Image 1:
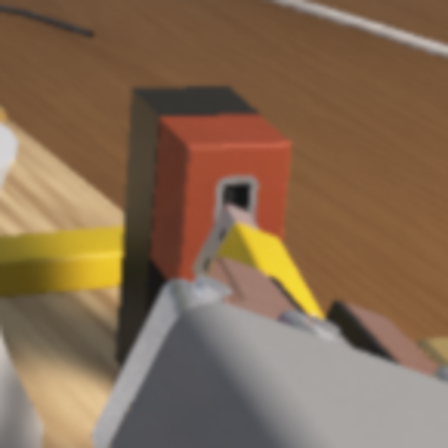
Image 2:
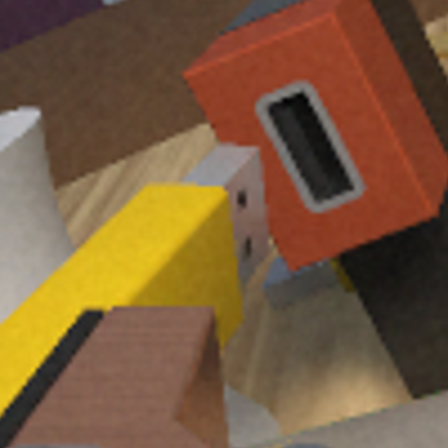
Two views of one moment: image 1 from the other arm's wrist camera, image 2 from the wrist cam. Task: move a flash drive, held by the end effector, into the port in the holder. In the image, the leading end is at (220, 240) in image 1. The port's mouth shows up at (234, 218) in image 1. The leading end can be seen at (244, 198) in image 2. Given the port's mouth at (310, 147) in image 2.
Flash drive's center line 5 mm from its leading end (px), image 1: (226, 253)
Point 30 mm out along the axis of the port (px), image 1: (301, 292)
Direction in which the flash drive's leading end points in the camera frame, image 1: [-0.05, -0.43, 0.90]
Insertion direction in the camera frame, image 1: [-0.19, -0.43, 0.88]
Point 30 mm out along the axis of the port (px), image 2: (236, 267)
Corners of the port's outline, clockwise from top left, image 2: (264, 106), (304, 89), (355, 188), (316, 204)
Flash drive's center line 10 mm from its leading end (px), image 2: (204, 243)
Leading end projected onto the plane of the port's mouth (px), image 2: (265, 166)
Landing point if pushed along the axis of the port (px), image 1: (203, 220)

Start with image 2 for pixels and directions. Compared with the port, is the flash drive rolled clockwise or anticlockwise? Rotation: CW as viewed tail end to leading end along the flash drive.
Clockwise

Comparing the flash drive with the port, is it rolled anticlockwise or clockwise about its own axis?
Clockwise

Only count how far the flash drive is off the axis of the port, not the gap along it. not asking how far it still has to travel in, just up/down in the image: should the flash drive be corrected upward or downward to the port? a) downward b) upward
b

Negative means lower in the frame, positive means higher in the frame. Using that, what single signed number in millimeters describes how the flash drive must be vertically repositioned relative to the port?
+2 mm

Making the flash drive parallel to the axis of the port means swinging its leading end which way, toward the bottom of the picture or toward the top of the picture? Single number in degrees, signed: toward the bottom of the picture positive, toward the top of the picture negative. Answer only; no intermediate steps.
3

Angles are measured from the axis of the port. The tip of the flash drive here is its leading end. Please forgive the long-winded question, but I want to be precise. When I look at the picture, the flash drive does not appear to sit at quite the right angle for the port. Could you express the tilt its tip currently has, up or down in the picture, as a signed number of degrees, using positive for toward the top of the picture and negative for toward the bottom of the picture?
+3°

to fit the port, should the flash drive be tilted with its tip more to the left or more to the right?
left

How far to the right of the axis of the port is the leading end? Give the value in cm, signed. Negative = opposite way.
-0.5

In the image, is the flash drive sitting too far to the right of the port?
No

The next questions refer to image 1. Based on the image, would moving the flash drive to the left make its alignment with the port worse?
Yes

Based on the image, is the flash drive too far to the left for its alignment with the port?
Yes
